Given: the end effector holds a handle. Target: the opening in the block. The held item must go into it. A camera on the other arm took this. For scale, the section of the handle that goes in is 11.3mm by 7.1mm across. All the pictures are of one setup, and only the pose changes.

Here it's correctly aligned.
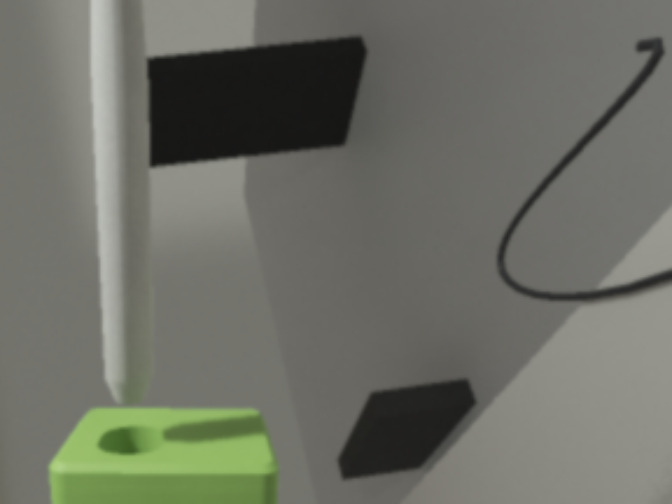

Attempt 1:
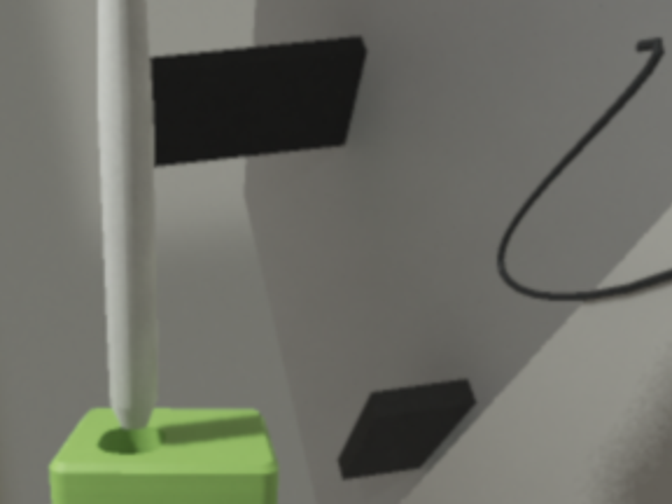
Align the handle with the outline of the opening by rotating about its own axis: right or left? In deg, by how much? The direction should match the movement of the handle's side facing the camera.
0.0 degrees
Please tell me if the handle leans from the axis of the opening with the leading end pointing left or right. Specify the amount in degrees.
Left, 0.1 degrees
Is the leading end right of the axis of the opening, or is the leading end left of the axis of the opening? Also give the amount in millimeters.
Right, 0.6 mm
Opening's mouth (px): [132, 439]
